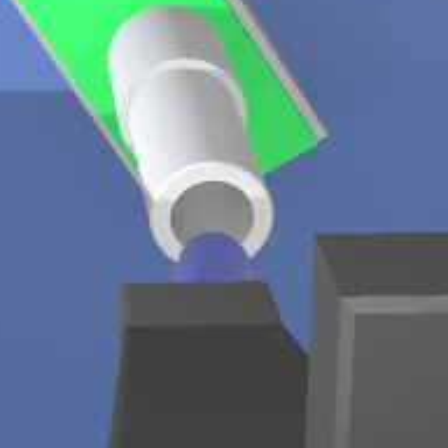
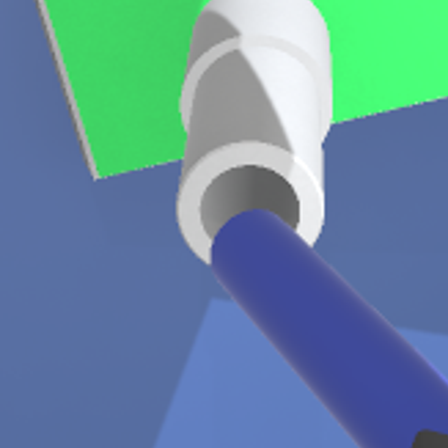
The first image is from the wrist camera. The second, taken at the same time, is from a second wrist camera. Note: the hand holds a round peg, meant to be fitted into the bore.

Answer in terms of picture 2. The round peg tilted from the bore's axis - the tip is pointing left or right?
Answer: Left
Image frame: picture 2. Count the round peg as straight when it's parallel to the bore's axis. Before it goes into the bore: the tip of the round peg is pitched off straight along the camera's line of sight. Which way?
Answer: Away from the lens
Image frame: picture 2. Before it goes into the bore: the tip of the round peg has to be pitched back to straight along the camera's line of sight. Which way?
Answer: Toward the lens
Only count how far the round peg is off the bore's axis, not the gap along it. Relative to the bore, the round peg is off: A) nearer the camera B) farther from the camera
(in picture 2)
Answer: A
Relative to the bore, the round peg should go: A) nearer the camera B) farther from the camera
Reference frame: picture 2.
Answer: B
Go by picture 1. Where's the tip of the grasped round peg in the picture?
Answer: [214, 269]
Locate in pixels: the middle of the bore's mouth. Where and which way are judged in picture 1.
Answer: [212, 218]
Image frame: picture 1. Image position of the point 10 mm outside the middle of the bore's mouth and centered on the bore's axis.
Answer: [221, 251]
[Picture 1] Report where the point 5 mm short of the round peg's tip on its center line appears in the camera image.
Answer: [213, 276]
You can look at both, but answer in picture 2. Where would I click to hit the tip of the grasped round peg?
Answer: [251, 251]
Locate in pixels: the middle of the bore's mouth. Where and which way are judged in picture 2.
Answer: [250, 211]
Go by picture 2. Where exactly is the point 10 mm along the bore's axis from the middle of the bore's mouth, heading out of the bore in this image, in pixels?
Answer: [247, 245]
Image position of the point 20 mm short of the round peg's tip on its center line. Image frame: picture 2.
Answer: [310, 315]
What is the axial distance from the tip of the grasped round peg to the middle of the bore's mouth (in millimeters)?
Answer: 15.0
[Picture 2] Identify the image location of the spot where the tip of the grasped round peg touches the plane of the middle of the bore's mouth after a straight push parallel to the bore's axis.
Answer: [254, 199]
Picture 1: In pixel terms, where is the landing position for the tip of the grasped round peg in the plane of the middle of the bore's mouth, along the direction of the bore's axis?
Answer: [200, 218]
